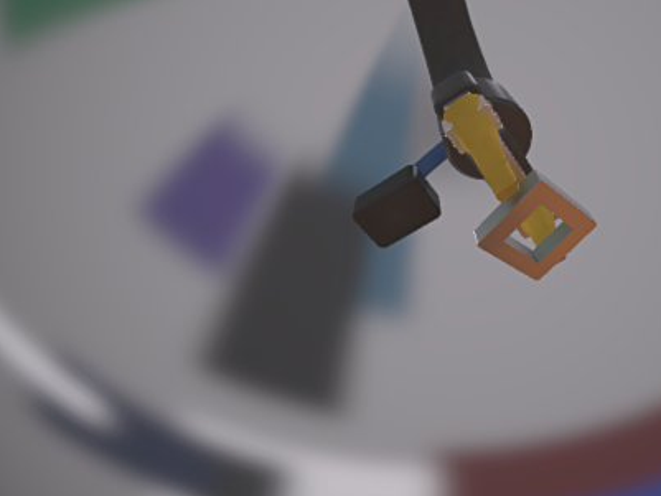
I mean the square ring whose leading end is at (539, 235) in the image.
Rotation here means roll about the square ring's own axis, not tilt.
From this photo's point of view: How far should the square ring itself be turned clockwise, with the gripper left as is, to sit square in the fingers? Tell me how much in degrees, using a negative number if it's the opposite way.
16
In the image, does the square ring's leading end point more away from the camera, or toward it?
toward
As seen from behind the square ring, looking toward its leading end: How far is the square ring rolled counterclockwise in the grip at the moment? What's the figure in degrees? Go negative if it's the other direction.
-16
